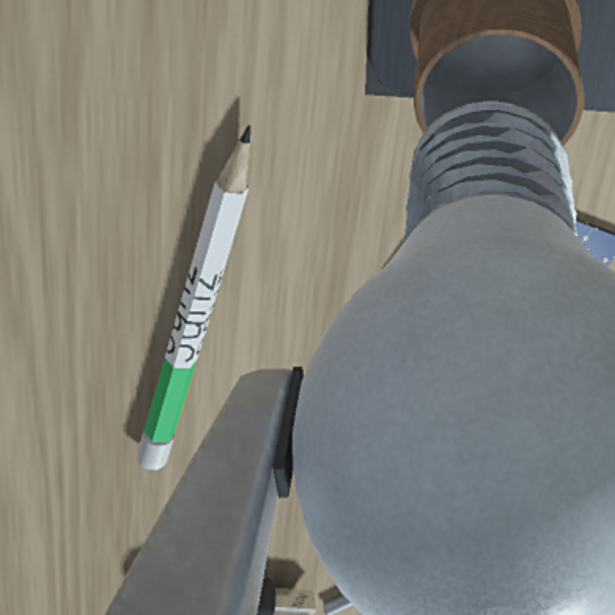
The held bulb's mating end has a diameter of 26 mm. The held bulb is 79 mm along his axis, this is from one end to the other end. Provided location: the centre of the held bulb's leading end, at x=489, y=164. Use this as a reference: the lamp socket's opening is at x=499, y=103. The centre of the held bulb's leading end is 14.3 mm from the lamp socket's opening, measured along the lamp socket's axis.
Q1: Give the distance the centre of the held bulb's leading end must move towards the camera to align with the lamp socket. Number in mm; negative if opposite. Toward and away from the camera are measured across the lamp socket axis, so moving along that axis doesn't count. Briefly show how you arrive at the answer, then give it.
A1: Leading end at x=489, y=164, lamp socket at x=499, y=103
Gap along the axis ≈ 14.3 mm
Pushed straight in, it lands at x=488, y=117
Its miss has a component of 13.8 px away from the camera
Scale that way ≈ 4.85 px/mm
Offset = 13.8 / 4.85 = 2.8 mm
Final answer: 2.8
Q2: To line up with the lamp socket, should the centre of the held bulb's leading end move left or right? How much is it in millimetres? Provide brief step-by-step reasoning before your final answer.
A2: Leading end at x=489, y=164, lamp socket at x=499, y=103
Gap along the axis ≈ 14.3 mm
Pushed straight in, it lands at x=488, y=117
Its miss has a component of 11.6 px left
Scale that way ≈ 5.7 px/mm
Offset = 11.6 / 5.7 = 2.0 mm
Final answer: right, 2.0 mm
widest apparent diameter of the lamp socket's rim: 156 px
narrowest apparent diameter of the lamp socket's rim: 133 px
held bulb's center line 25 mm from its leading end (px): x=492, y=264
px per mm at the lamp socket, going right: 5.7
